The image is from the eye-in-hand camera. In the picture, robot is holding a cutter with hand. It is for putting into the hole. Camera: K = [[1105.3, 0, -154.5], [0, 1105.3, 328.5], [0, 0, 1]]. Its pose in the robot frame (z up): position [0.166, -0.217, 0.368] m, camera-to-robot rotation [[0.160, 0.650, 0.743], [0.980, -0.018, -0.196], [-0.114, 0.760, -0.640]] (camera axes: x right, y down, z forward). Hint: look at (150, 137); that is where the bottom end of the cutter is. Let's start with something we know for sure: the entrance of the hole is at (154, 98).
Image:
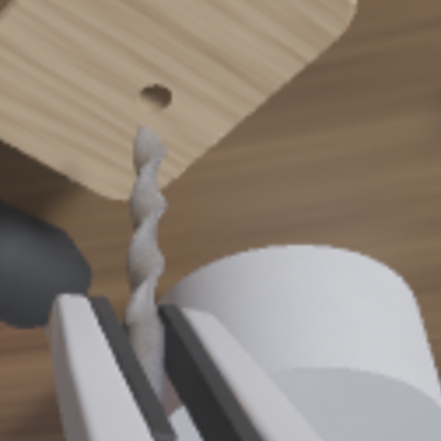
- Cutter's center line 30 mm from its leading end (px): (144, 287)
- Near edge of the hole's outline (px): (153, 85)
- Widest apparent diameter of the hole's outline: 35 px
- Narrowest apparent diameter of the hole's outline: 27 px
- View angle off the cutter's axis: 34 degrees
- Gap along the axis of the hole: 8.0 mm
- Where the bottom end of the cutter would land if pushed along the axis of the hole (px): (146, 100)
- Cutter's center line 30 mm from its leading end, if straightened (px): (166, 304)
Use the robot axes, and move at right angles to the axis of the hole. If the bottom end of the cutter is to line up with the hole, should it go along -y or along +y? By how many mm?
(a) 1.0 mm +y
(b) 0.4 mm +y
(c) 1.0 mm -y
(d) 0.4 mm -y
a
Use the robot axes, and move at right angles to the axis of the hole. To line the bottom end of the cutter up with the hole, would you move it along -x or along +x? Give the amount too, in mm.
-x, 0.2 mm
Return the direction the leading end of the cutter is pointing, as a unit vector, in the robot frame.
[0.10, 0.08, -0.99]
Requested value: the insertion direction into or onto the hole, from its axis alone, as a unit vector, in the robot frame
[0.00, 0.00, -1.00]
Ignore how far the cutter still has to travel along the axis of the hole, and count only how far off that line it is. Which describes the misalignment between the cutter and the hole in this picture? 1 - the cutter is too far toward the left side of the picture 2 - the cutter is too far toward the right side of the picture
1
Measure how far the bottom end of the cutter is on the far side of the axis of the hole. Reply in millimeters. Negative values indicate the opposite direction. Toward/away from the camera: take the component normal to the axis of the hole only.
0.1
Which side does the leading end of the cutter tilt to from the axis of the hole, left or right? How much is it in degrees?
Right, 4 degrees
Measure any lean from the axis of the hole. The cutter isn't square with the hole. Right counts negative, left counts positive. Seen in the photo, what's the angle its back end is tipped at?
4°
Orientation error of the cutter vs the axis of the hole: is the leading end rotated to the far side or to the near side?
Far side
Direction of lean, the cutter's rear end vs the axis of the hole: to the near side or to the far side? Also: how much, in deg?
Near side, 6 degrees
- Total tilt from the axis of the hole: 7 degrees
